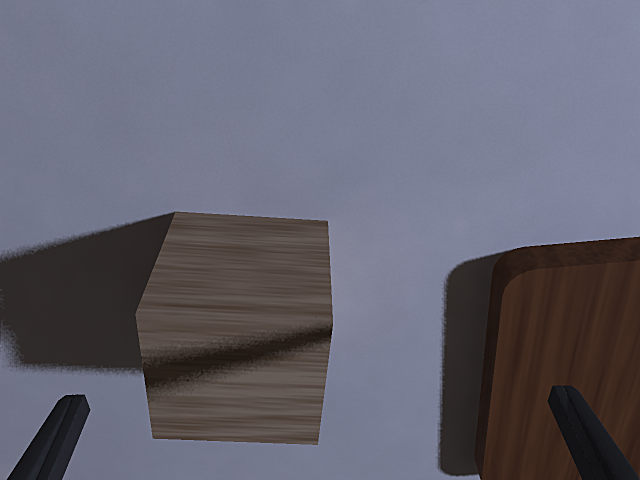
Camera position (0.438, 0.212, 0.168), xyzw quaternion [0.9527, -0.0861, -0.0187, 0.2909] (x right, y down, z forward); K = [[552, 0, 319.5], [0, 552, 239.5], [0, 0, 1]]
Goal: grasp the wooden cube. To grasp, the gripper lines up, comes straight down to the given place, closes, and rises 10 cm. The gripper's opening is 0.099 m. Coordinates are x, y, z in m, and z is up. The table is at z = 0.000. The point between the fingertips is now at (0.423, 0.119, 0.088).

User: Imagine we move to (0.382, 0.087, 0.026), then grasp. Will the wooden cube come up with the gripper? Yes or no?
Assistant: Yes

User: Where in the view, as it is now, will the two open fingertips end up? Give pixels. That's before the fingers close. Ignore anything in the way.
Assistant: (74, 336) and (360, 330)

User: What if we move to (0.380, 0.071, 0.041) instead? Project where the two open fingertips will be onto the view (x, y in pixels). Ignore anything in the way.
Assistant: (73, 401) and (364, 396)

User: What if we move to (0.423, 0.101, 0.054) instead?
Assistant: (153, 347) and (503, 340)

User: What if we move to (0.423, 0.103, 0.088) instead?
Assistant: (117, 448) and (545, 439)

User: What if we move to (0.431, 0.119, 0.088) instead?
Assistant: (126, 395) and (589, 387)
